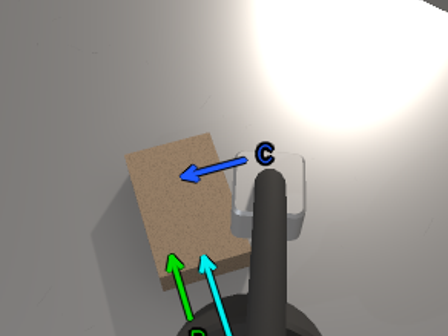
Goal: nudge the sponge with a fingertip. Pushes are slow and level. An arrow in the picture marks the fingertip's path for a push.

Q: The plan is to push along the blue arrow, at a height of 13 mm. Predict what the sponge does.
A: It slides, and turns counterclockwise by about 30° (seen from above).
